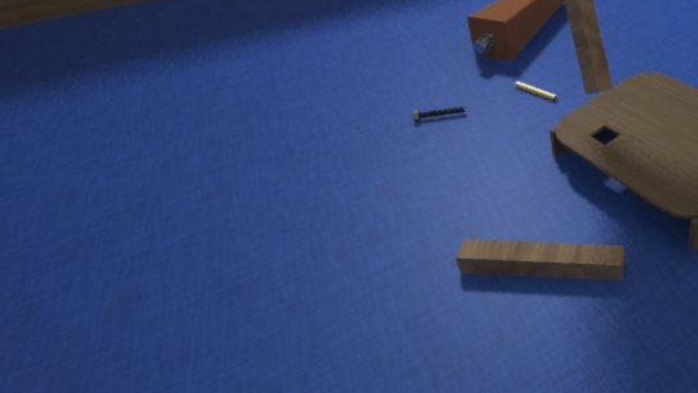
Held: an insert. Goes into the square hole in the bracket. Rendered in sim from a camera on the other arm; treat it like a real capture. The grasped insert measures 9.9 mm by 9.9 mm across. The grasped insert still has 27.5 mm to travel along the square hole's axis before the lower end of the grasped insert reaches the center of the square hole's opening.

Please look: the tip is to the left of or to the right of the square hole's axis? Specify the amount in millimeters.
2 mm left
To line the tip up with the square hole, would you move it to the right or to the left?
right
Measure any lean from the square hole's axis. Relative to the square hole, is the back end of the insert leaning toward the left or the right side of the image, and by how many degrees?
Toward the left side, 9.2 degrees
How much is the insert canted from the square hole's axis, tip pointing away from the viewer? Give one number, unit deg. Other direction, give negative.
-30.7
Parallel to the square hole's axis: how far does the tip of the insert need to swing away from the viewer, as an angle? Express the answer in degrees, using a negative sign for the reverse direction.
30.7
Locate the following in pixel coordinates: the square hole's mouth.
(605, 134)
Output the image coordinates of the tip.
(599, 91)
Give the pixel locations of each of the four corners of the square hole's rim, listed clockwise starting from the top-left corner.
(589, 135), (605, 125), (620, 133), (604, 144)
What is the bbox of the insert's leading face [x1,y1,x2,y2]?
[585, 88, 613, 94]
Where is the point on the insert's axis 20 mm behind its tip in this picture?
(590, 52)
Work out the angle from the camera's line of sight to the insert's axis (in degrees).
86.8
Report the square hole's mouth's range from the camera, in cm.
26.8 cm
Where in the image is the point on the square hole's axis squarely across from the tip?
(602, 91)
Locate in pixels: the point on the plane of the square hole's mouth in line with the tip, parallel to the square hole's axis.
(602, 134)
